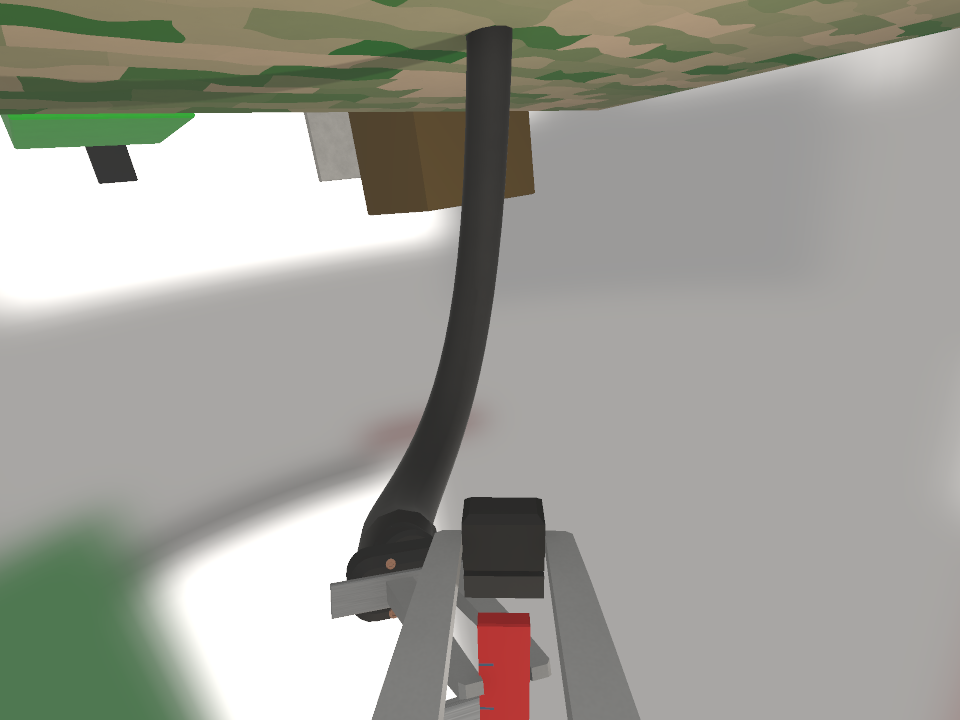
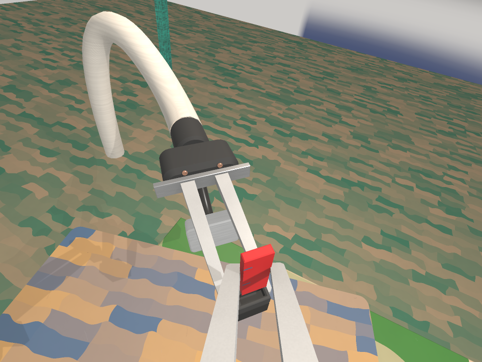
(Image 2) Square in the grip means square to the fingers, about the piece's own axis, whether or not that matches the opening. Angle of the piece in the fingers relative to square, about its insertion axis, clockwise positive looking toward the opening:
-20°
